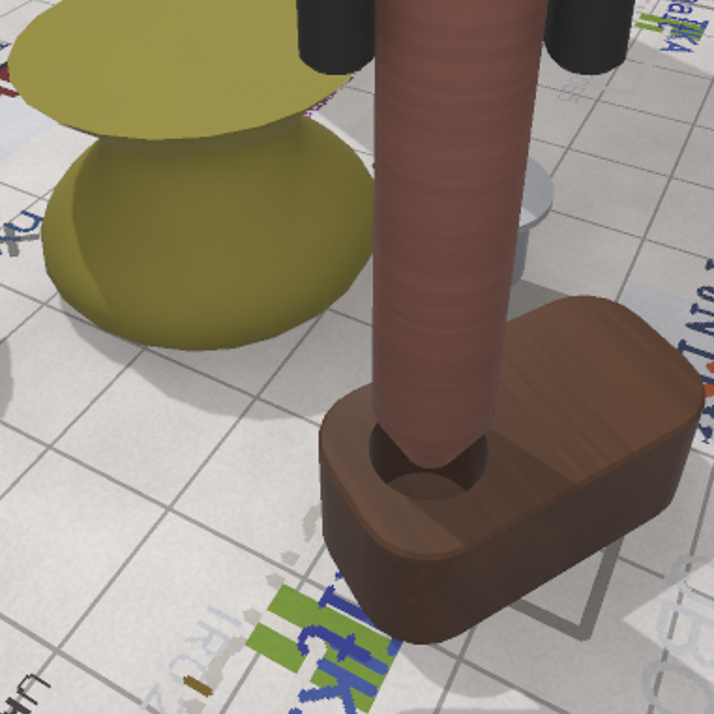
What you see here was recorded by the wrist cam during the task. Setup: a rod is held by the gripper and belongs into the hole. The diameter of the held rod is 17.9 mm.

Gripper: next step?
It's lined up and straight, so guide it straight in.
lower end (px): (430, 446)
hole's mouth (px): (428, 447)
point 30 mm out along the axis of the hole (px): (437, 307)
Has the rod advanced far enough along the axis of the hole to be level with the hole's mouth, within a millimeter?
yes
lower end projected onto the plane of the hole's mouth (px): (429, 447)
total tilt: 0°
